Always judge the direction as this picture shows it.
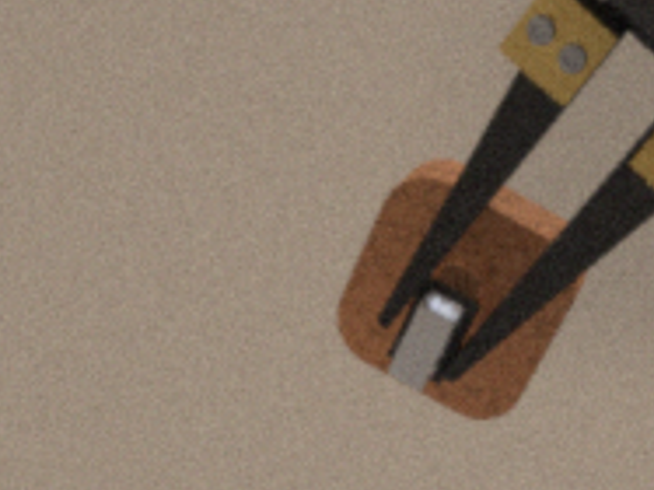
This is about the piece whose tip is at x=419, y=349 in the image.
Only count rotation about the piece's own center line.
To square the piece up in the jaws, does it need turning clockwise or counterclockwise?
clockwise
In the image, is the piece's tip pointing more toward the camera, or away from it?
toward
